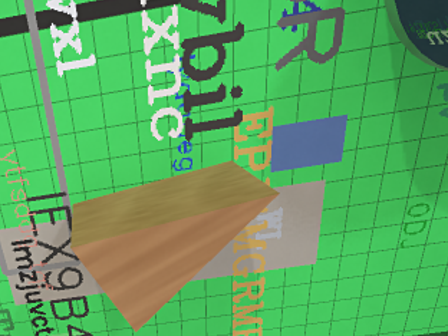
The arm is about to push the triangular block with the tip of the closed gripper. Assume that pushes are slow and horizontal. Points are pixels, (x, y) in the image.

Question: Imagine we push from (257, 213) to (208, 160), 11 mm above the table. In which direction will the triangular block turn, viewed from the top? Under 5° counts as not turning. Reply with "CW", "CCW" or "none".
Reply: CCW
